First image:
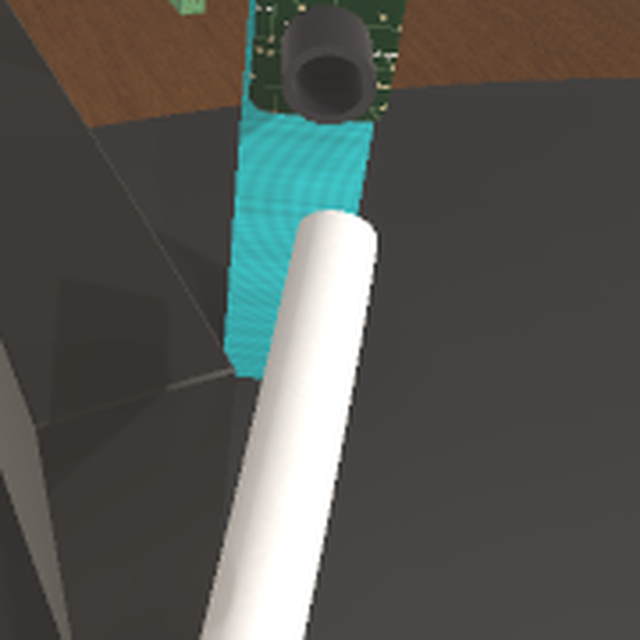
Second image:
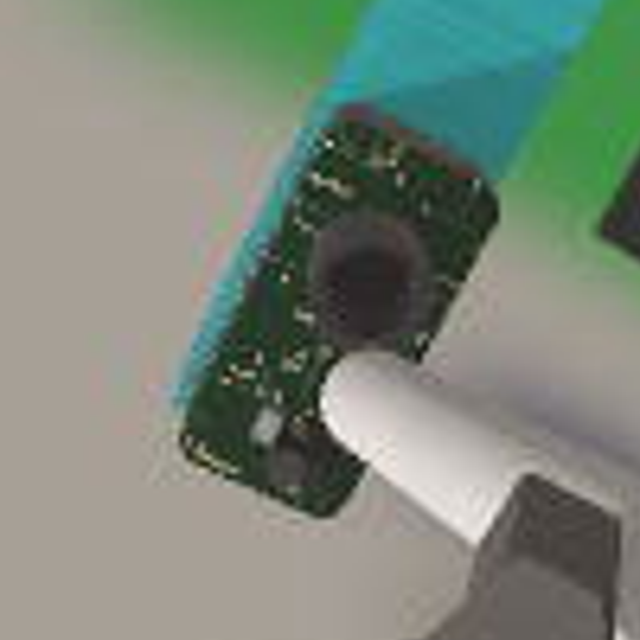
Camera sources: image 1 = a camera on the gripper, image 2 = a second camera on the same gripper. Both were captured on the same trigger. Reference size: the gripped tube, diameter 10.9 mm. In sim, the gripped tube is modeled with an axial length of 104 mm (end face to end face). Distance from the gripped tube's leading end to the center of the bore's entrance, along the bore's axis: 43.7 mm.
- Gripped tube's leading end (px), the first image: (337, 237)
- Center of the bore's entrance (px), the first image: (329, 86)
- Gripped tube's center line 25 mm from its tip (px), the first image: (305, 394)
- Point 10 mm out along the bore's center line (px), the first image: (330, 115)
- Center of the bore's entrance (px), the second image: (369, 293)
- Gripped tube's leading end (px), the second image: (371, 400)
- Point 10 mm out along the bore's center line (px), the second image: (370, 312)
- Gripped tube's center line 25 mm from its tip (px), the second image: (438, 442)
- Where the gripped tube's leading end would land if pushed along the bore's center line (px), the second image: (365, 301)
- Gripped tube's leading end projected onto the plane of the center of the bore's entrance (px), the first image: (330, 80)

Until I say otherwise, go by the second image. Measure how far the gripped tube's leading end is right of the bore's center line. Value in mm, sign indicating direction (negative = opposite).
-0.6

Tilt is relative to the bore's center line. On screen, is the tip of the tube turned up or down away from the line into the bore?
down

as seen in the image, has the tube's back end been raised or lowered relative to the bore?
it's been raised.

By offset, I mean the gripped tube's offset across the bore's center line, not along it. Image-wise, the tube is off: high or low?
Low

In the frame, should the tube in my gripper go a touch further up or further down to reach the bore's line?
up

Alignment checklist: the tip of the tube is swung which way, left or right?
left

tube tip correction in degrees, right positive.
14
